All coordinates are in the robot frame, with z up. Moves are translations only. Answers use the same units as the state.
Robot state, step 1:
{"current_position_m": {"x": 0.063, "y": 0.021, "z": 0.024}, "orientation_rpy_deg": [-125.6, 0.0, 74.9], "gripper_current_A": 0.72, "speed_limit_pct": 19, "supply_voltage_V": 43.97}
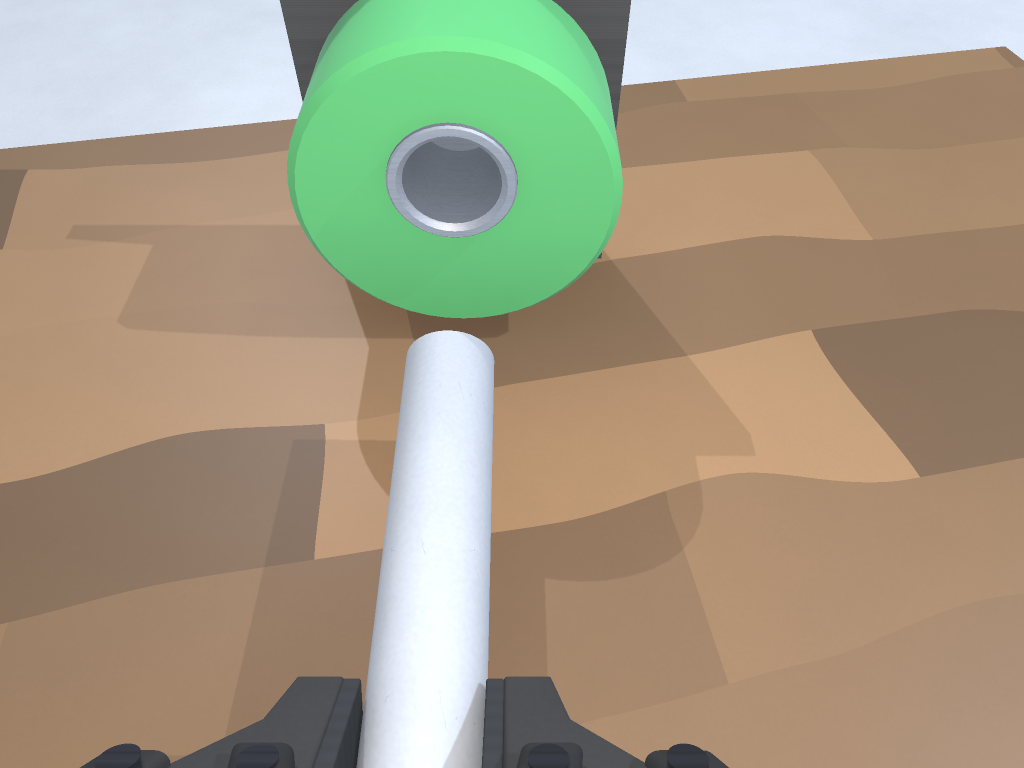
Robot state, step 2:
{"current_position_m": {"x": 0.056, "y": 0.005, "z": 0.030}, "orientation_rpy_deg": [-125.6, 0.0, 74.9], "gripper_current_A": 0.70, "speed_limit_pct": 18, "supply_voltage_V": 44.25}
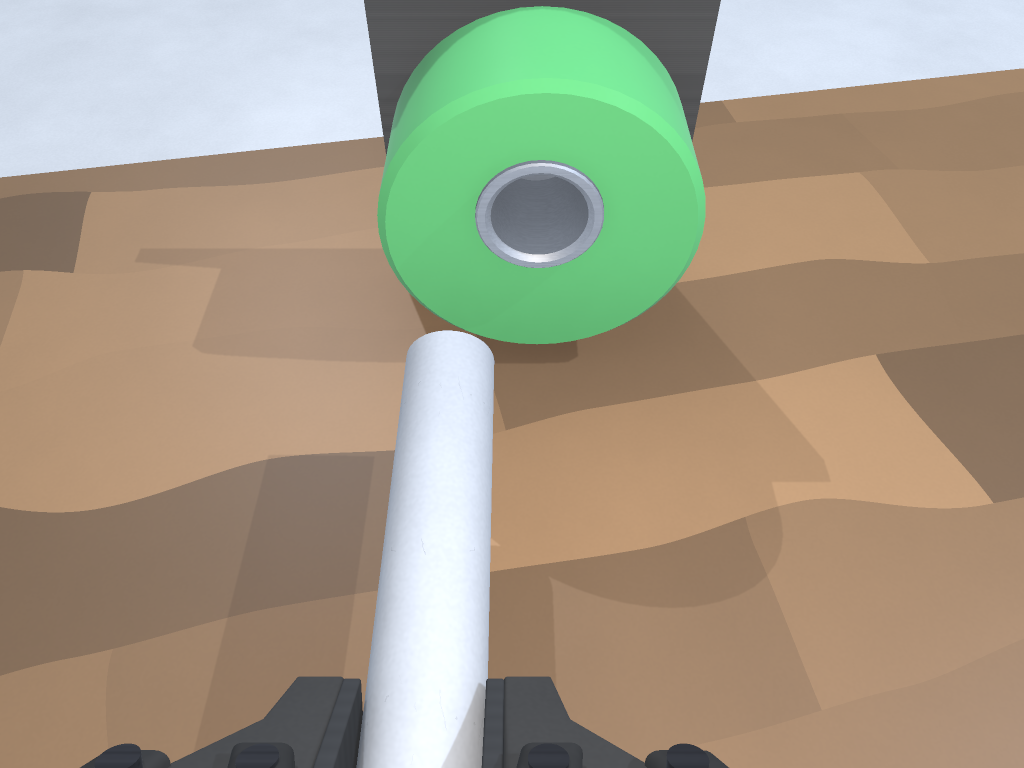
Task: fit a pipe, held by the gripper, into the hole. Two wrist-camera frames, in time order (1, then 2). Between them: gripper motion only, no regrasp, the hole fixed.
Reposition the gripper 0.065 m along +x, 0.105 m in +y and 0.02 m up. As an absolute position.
{"x": 0.121, "y": 0.110, "z": 0.050}
